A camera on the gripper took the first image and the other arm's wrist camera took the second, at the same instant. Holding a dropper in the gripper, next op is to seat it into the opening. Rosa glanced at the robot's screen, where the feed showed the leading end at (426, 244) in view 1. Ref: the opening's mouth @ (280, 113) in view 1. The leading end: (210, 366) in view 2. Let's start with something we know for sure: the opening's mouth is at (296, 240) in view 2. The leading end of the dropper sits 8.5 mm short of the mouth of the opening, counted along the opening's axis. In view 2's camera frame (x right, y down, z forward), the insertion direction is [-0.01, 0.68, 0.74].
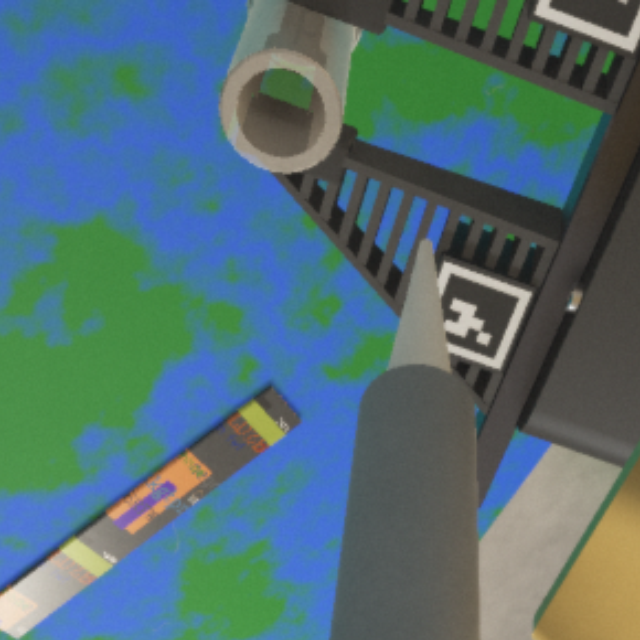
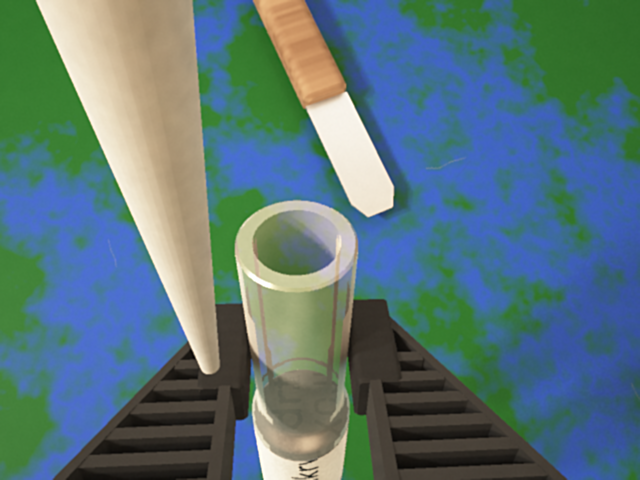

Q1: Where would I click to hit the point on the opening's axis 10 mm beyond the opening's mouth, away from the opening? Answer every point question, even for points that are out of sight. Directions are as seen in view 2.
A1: (295, 186)
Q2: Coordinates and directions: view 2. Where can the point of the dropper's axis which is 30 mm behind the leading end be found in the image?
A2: (136, 72)
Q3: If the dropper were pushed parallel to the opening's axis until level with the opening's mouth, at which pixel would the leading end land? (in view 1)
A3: (425, 219)
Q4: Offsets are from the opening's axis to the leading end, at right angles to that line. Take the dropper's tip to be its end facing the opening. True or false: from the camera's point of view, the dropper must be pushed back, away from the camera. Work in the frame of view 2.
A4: True
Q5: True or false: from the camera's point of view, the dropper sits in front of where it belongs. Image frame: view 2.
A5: True
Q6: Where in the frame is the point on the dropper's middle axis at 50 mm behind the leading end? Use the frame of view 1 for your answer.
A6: (415, 443)
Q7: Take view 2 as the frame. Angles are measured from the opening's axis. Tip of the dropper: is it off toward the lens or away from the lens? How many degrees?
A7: Toward the lens, 2°
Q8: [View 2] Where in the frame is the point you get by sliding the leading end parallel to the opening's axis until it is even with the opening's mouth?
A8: (221, 406)
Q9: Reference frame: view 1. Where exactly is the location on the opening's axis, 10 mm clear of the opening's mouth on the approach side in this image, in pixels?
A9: (274, 140)
